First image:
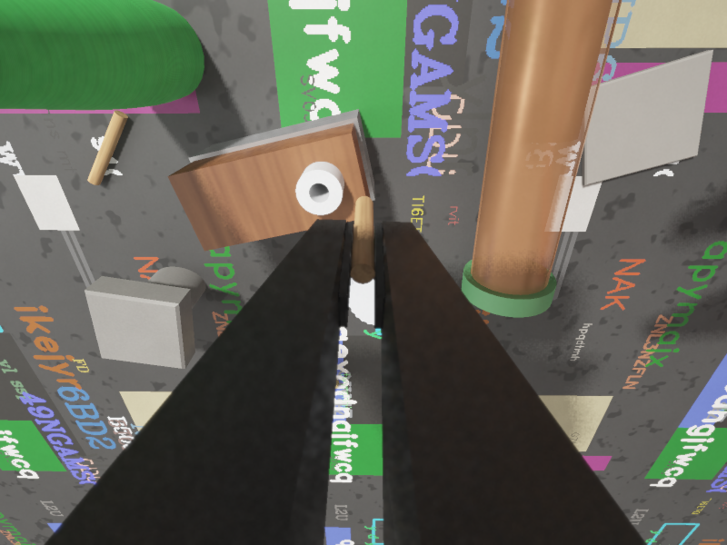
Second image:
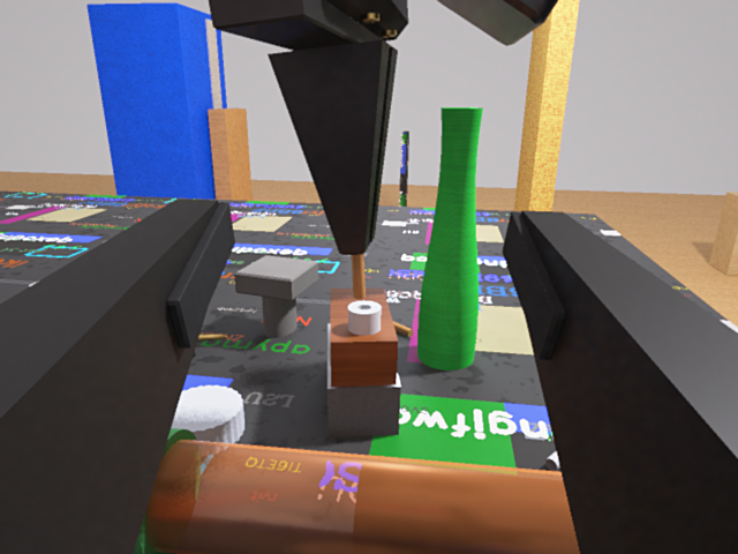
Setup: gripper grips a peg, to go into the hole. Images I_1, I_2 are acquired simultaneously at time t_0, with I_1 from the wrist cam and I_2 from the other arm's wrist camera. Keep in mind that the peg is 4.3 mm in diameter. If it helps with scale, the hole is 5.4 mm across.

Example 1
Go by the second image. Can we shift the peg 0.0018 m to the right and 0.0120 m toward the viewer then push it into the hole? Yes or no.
No. That move goes the wrong way. Swing the peg's rear end 2.9° to the right, pivoting on its leading end. Move the peg 0.0018 m to the right and 0.0120 m away from the viewer. Then guide it straight in.
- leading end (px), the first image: (364, 204)
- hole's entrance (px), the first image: (319, 193)
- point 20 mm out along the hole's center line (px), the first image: (308, 222)
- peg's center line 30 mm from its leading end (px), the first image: (362, 270)
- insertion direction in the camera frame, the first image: [0.01, -0.50, 0.86]
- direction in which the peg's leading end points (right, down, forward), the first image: [0.01, -0.55, 0.84]
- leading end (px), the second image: (359, 296)
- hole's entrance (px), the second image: (364, 307)
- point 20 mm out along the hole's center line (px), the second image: (364, 256)
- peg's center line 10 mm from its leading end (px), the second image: (358, 269)
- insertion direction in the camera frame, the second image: [-0.01, 0.94, 0.34]
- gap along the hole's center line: 0.0090 m
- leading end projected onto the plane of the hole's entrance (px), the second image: (359, 320)
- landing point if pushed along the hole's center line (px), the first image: (364, 192)
